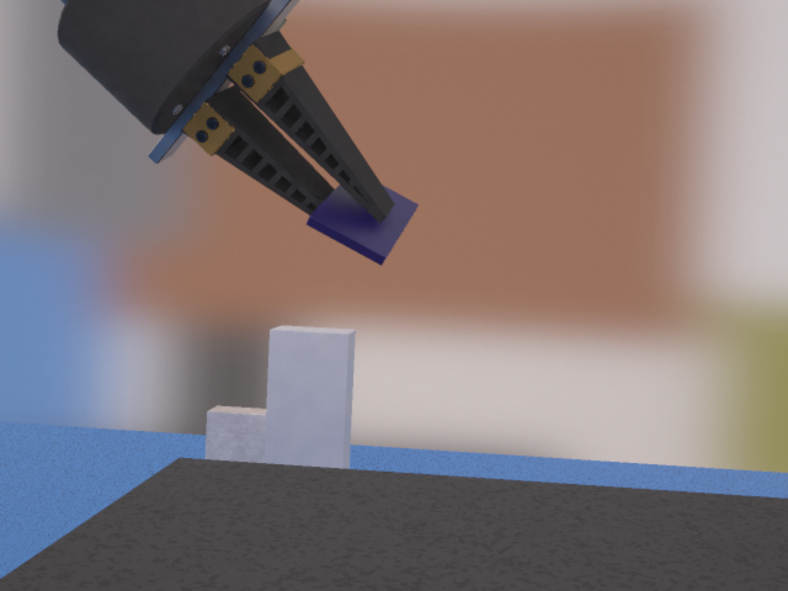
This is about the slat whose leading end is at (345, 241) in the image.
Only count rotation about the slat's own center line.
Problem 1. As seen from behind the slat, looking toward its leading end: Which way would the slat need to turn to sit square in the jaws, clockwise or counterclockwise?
counterclockwise
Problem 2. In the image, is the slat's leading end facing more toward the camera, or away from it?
toward
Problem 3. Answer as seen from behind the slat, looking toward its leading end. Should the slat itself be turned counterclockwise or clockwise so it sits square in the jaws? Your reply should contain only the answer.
counterclockwise
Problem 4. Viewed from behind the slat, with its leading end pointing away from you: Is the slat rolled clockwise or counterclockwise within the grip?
clockwise
